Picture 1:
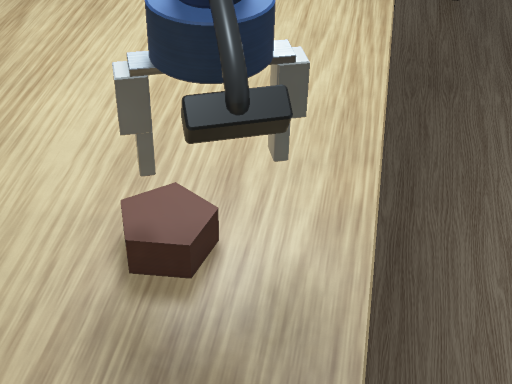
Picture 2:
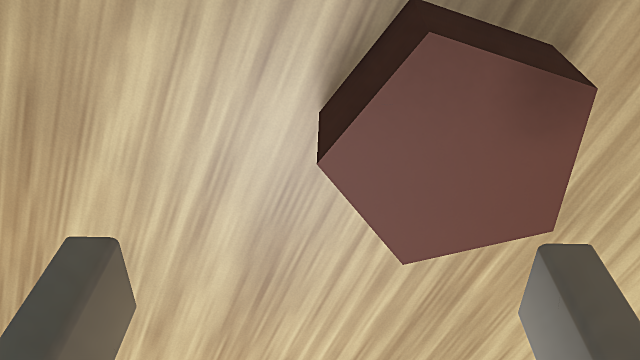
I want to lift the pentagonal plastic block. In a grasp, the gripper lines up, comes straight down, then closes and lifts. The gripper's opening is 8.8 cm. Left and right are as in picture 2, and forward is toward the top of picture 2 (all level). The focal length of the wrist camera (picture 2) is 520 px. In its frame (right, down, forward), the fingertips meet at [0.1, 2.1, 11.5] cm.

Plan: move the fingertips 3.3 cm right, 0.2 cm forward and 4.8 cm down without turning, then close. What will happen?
It's held firmly, and lifts cleanly.

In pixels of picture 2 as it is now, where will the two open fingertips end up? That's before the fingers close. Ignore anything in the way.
[291, 156] and [588, 160]

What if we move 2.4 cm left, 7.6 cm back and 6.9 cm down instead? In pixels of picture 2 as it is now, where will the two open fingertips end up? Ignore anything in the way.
[162, 291] and [374, 294]

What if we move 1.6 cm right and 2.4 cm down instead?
[218, 210] and [557, 214]

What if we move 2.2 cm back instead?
[147, 338] and [506, 345]

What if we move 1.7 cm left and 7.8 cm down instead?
[153, 115] and [405, 118]

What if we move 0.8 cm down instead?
[140, 250] and [515, 256]

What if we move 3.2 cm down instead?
[167, 191] and [489, 195]
